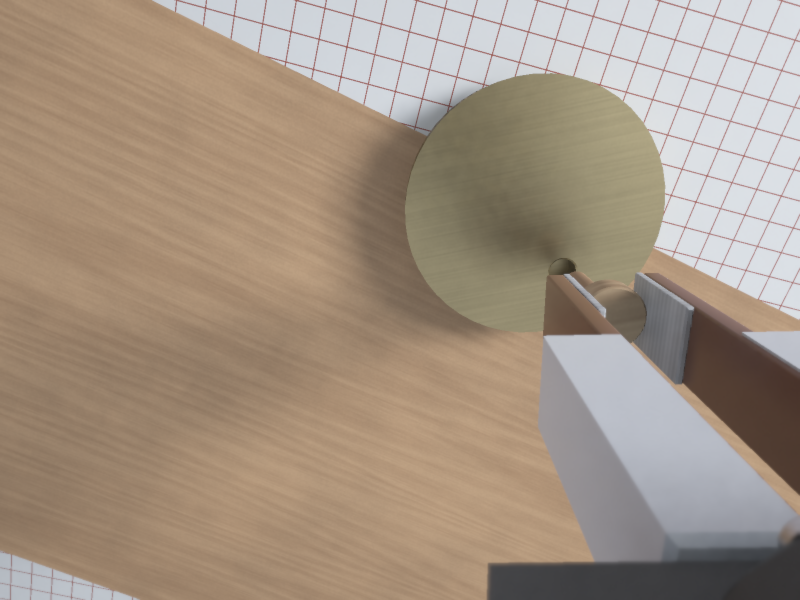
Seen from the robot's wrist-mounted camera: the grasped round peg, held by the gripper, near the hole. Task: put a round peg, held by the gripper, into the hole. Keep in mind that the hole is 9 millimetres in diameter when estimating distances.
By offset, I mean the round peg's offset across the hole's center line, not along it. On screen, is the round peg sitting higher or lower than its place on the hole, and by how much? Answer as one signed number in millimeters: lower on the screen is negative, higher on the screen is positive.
+0.6 mm

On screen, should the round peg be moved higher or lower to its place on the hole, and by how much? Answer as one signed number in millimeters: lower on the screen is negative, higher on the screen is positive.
-0.6 mm
